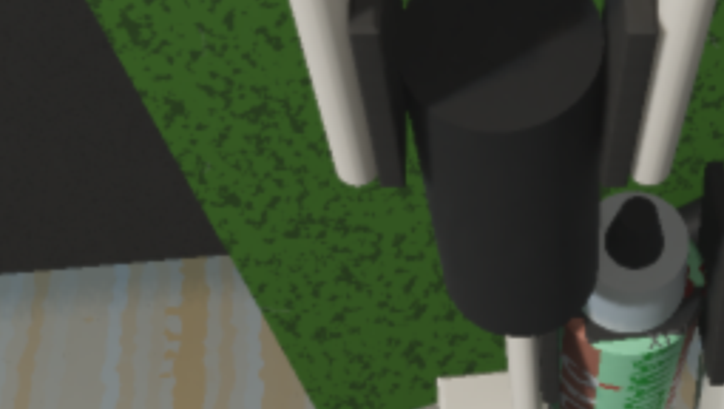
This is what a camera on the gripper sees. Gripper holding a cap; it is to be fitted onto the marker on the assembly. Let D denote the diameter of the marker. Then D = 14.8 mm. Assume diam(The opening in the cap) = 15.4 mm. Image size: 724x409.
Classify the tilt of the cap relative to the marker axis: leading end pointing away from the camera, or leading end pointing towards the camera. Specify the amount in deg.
Towards, 2.3°
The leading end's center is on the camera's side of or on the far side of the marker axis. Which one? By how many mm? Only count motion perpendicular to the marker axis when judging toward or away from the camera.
Camera's side, 8 mm
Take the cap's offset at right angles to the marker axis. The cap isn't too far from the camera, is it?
No, it isn't.
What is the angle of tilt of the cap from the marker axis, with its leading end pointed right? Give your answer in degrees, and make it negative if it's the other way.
+1.6
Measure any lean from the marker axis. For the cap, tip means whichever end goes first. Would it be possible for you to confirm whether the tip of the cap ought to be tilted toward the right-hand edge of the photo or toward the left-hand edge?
It ought to be tilted toward the left-hand edge.
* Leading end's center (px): [520, 266]
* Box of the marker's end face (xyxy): [619, 196, 657, 231]
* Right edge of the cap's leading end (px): [598, 270]
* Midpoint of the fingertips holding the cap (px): [503, 116]
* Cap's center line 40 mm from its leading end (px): [504, 90]
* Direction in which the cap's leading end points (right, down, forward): [0.05, 0.40, 0.92]
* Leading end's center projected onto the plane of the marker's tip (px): [521, 271]
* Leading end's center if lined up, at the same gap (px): [639, 207]
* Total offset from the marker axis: 15 mm
